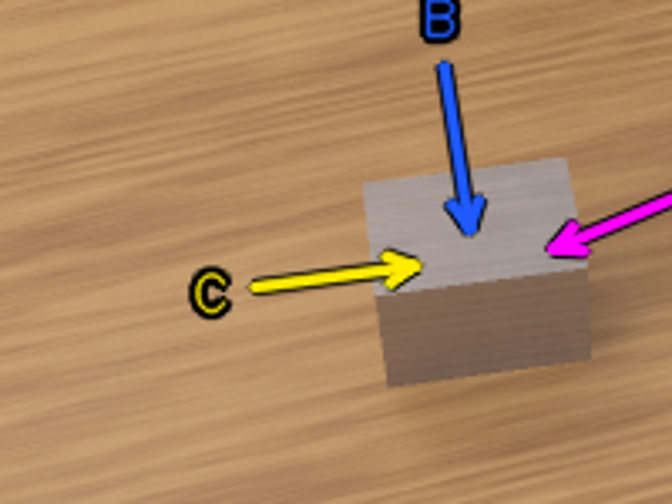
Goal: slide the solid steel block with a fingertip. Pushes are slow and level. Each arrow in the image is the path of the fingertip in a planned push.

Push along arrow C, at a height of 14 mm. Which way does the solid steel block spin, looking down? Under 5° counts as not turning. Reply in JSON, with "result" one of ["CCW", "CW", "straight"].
{"result": "straight"}
